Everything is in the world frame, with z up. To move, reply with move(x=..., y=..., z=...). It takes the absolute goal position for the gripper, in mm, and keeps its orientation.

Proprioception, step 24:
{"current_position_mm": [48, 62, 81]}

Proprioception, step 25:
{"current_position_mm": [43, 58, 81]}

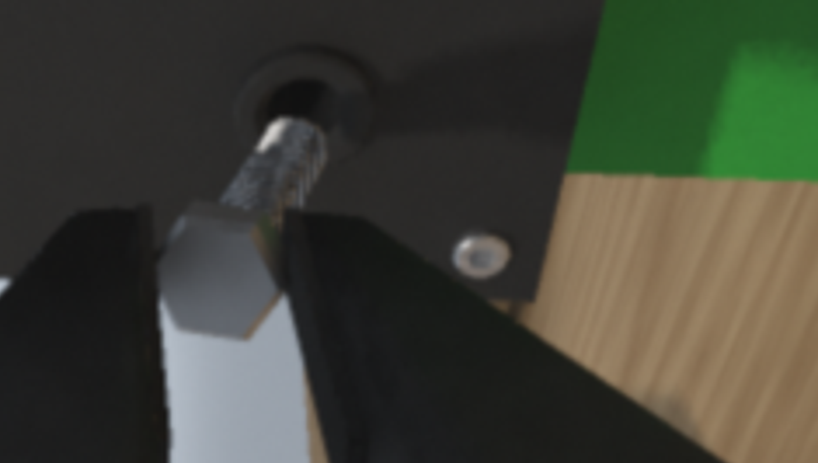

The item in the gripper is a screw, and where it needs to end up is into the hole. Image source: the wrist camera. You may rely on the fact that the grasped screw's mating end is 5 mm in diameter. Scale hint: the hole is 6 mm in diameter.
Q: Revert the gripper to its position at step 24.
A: move(x=48, y=62, z=81)
